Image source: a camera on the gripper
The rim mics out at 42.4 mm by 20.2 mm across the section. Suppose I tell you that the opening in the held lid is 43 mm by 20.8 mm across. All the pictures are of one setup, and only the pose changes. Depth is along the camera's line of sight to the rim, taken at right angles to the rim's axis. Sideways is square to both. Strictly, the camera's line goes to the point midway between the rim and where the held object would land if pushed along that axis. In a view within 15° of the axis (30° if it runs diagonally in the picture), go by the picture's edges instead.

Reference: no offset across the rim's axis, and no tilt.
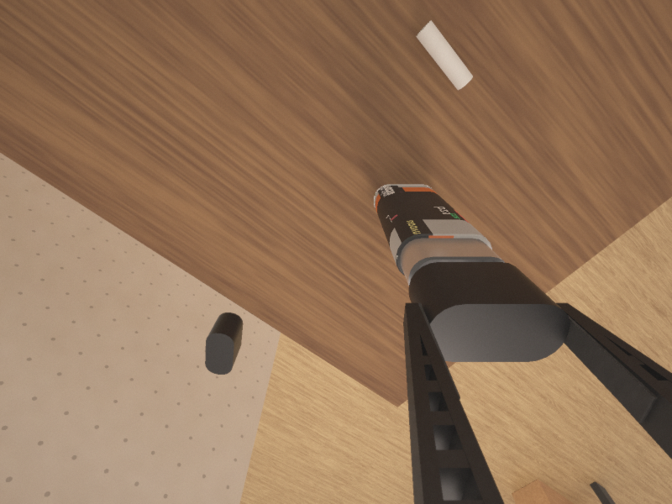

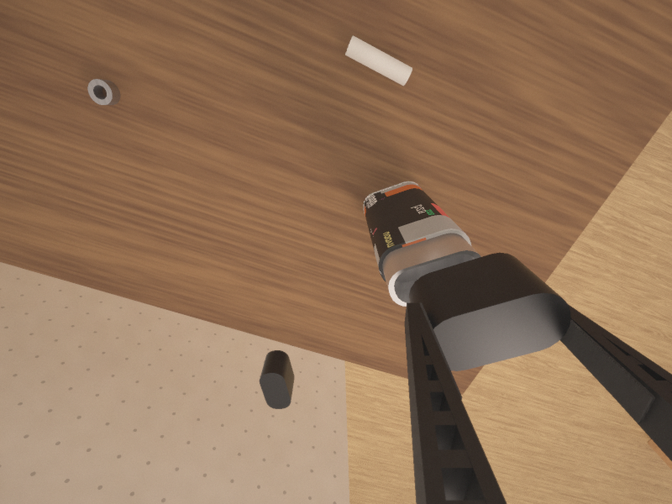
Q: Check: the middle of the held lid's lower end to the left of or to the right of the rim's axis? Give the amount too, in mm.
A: 8.2 mm right
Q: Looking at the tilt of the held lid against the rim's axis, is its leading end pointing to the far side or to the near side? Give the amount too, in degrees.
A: 0 degrees
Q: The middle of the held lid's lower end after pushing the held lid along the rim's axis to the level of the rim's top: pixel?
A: (456, 274)

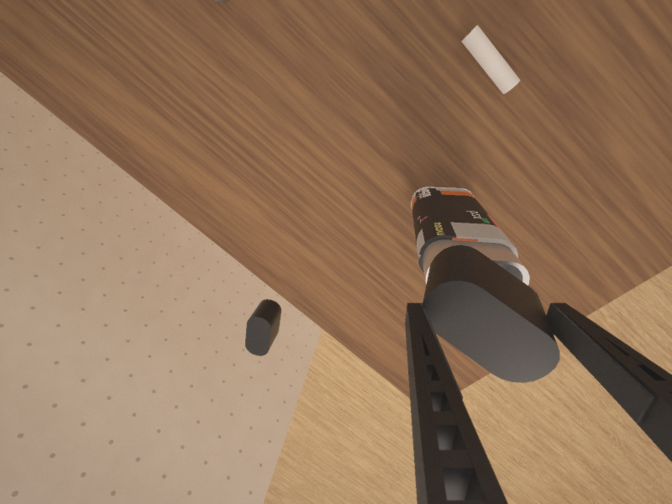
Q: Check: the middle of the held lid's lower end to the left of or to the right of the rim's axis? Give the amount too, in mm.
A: 1.1 mm right
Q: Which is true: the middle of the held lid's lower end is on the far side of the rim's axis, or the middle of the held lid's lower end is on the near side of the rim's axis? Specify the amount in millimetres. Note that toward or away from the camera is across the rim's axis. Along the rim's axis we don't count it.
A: 2.0 mm to the near side
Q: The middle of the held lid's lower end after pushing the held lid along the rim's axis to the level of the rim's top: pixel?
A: (477, 275)

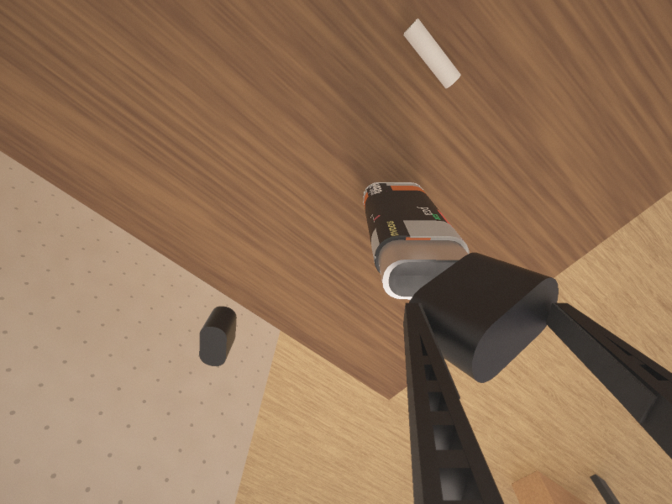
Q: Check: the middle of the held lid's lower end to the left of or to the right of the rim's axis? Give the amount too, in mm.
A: 3.3 mm right
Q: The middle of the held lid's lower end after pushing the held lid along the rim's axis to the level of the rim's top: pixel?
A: (438, 277)

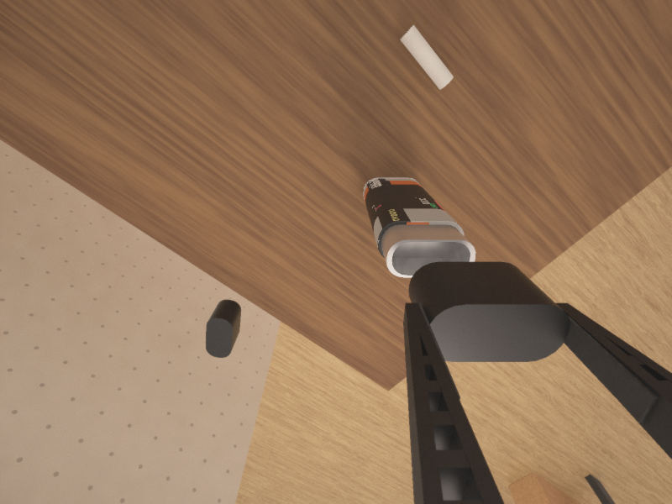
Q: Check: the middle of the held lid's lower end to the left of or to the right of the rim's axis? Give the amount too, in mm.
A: 5.8 mm right
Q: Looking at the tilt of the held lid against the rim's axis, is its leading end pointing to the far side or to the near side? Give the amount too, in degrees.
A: 0 degrees
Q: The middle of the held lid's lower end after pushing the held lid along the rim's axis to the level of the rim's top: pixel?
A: (445, 258)

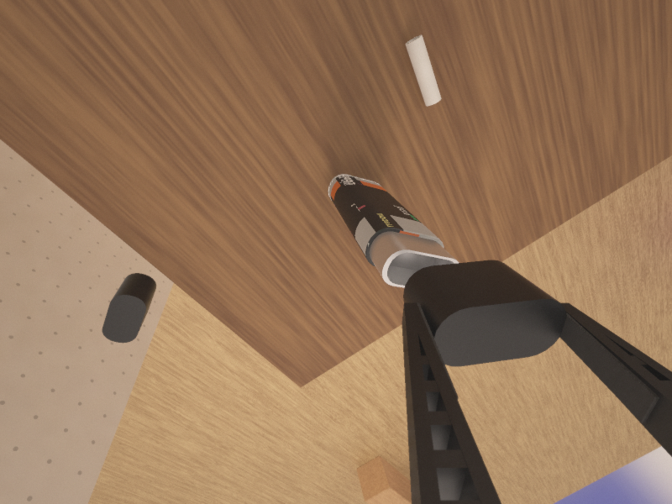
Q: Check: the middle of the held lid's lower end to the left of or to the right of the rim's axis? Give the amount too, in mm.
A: 6.6 mm right
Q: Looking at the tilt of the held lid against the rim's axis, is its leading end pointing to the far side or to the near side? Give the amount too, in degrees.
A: 7 degrees to the far side
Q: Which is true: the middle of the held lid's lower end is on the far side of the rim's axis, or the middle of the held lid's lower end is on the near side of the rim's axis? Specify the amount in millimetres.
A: 5.0 mm to the near side
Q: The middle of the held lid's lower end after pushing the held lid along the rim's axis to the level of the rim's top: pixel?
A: (428, 257)

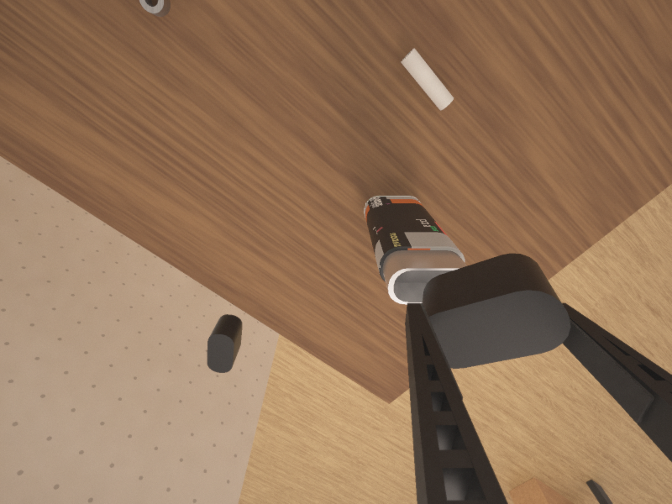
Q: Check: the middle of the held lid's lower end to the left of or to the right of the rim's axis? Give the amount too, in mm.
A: 16.6 mm right
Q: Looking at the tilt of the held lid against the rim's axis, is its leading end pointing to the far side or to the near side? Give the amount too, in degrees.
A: 12 degrees to the far side
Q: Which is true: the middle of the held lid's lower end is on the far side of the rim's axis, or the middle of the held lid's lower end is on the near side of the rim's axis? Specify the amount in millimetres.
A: 3.4 mm to the near side
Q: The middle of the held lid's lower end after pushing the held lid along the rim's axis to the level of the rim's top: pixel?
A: (460, 264)

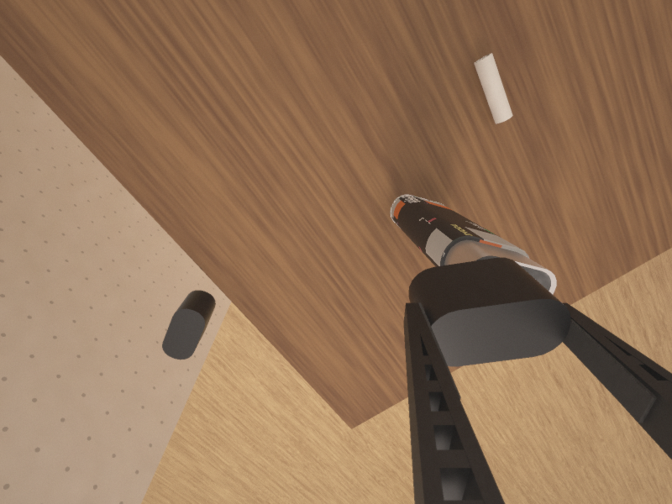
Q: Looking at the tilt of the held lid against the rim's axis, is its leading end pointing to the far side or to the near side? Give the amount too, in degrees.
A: 1 degree to the far side
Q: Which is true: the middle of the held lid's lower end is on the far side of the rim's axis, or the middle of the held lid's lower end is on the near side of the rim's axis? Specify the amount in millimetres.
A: 18.0 mm to the near side
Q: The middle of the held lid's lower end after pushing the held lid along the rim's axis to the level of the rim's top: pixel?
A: (460, 282)
